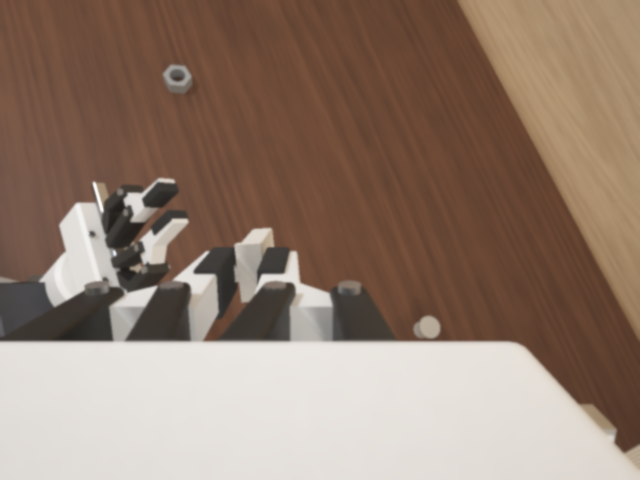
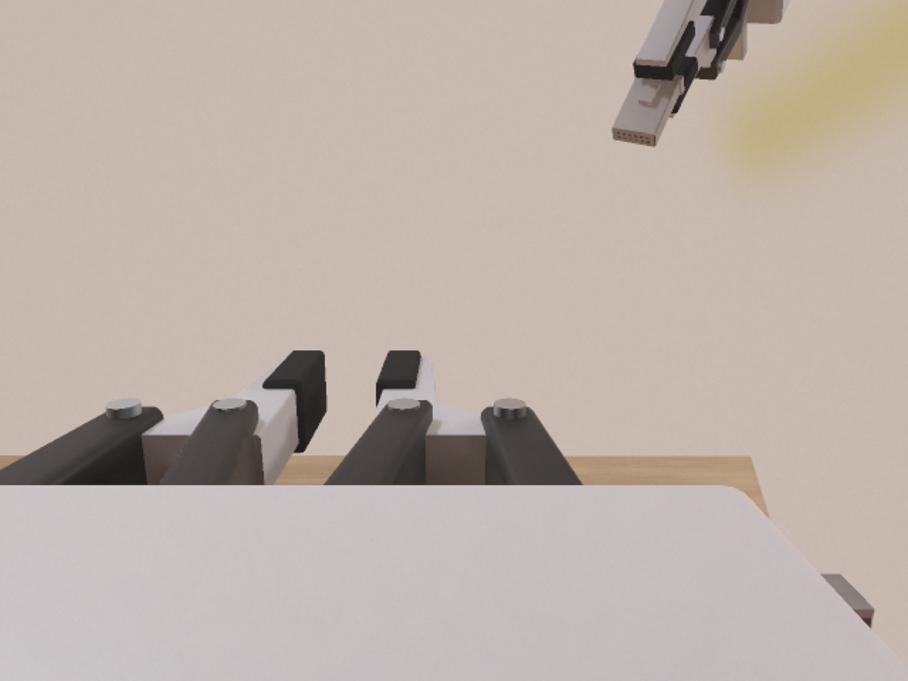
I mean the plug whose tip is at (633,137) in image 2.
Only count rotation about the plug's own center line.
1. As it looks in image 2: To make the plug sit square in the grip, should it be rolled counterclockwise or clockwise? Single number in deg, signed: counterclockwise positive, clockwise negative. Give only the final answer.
+5
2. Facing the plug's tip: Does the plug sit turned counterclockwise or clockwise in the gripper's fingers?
Clockwise
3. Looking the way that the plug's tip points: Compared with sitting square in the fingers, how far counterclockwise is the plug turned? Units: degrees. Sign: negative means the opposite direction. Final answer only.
+5
